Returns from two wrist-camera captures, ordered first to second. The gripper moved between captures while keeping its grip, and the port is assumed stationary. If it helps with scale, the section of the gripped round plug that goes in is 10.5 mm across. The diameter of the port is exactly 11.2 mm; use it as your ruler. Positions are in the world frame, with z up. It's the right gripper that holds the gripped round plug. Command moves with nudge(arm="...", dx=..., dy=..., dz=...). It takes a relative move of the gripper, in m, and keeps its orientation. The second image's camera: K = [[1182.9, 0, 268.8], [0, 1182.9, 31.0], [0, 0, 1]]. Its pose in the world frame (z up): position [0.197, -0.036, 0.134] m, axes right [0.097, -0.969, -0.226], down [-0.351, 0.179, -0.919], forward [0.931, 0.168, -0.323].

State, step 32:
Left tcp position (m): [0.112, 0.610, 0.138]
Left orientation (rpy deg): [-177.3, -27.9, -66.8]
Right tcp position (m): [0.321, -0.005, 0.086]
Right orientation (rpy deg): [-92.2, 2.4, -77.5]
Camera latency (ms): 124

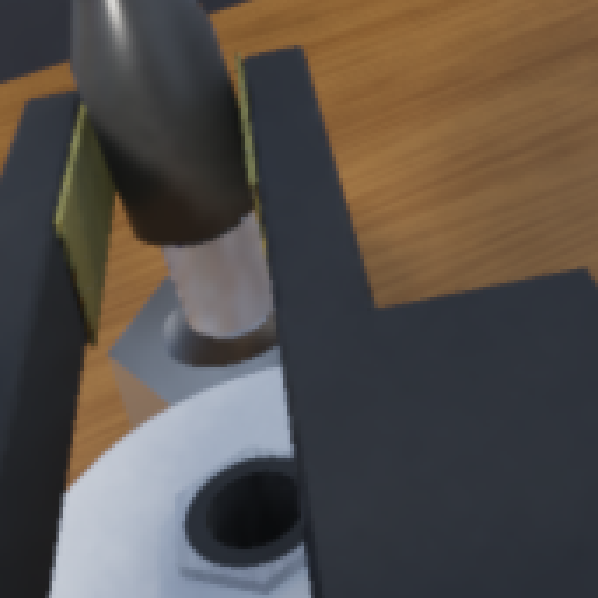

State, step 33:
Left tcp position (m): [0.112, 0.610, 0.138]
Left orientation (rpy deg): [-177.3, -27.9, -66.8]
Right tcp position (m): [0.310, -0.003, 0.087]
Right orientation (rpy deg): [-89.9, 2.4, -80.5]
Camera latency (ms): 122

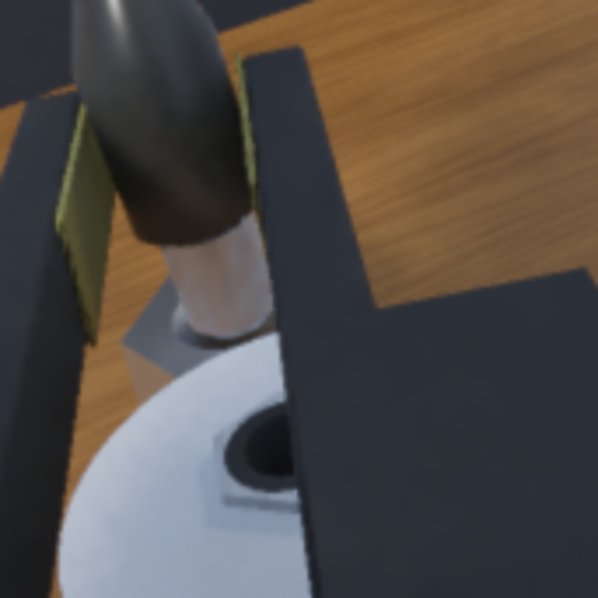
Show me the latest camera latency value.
122 ms
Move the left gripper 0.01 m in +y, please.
nudge(arm="left", dx=0.000, dy=0.010, dz=0.000)
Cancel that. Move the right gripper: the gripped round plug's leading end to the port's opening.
nudge(arm="right", dx=0.004, dy=-0.001, dz=-0.020)
